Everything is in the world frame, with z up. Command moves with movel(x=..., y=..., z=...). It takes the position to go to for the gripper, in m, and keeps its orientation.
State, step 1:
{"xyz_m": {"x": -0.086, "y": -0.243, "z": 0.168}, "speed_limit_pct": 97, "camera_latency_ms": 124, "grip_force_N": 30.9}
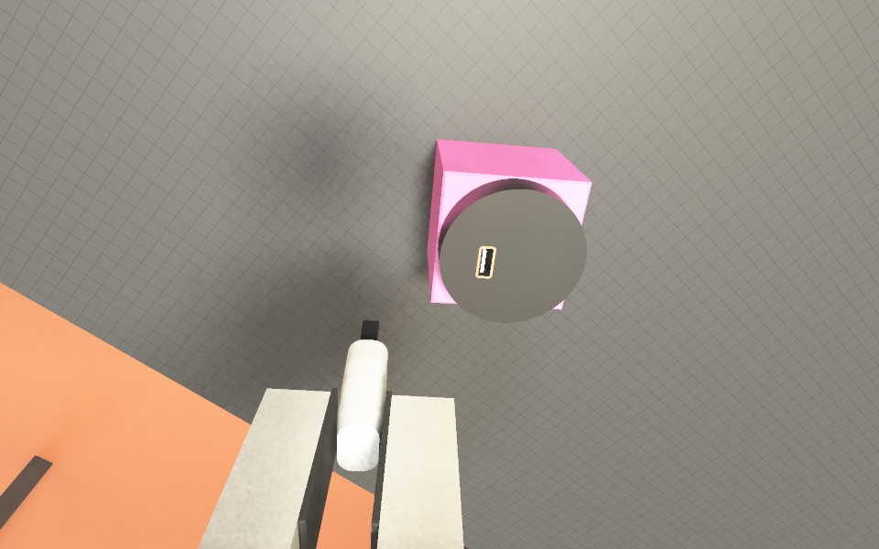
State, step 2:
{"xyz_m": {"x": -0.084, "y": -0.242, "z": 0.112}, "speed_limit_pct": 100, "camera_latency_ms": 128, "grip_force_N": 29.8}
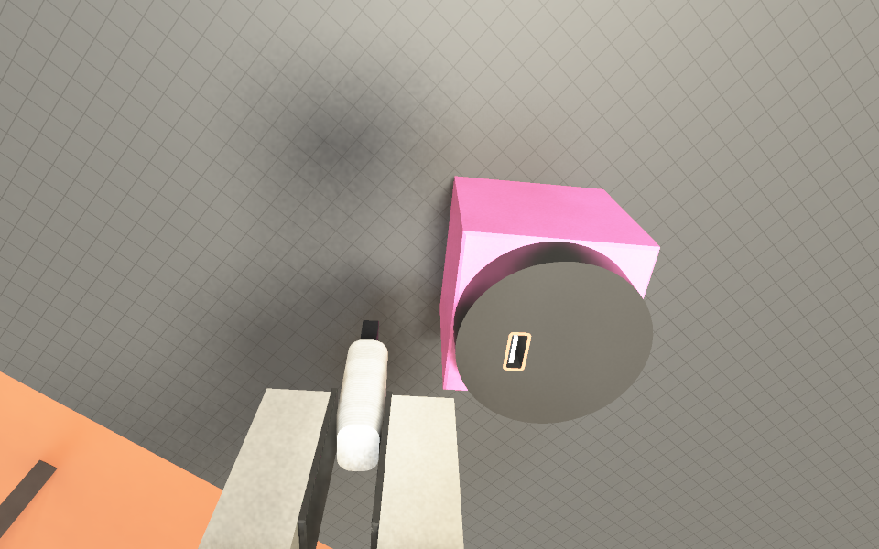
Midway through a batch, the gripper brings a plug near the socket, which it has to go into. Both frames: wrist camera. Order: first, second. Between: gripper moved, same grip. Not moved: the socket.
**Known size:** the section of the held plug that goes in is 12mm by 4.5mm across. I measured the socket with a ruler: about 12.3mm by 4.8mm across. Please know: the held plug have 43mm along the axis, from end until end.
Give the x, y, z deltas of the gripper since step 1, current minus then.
{"x": 0.002, "y": 0.001, "z": -0.056}

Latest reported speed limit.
100%

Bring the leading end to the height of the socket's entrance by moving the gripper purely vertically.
movel(x=-0.084, y=-0.242, z=0.106)
